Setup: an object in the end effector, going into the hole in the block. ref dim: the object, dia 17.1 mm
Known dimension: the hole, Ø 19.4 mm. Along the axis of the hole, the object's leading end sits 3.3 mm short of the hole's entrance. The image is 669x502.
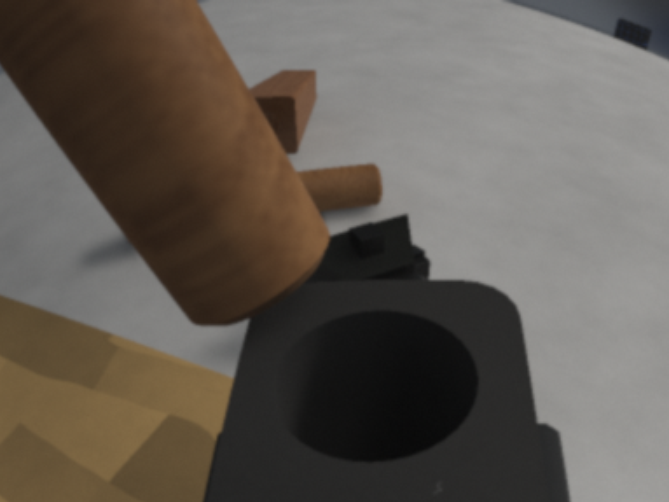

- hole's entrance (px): [375, 377]
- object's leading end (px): [262, 280]
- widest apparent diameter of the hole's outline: 205 px
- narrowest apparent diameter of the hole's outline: 150 px
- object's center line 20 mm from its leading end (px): [159, 124]
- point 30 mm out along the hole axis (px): [350, 60]
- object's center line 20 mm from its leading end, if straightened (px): [224, 106]
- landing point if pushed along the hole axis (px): [268, 303]

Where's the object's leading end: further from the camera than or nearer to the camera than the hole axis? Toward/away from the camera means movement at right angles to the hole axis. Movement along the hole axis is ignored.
further

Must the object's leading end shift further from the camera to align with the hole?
no

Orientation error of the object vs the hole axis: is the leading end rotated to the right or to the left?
right

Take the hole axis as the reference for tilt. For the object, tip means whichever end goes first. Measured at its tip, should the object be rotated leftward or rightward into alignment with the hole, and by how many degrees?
Leftward, 19.0°

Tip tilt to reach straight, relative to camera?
11.7° away from the camera.

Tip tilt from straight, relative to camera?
11.7° toward the camera.
